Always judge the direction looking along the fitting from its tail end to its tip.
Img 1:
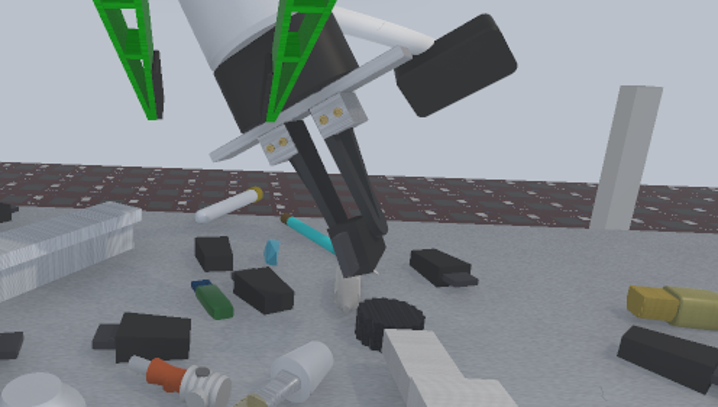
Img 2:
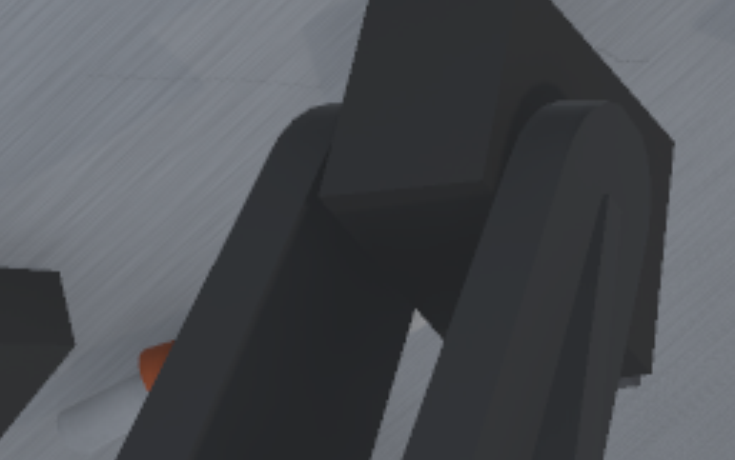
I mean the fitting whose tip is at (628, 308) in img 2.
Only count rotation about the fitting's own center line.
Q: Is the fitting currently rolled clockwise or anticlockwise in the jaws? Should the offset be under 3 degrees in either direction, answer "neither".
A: anticlockwise
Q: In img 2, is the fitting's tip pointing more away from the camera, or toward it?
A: away
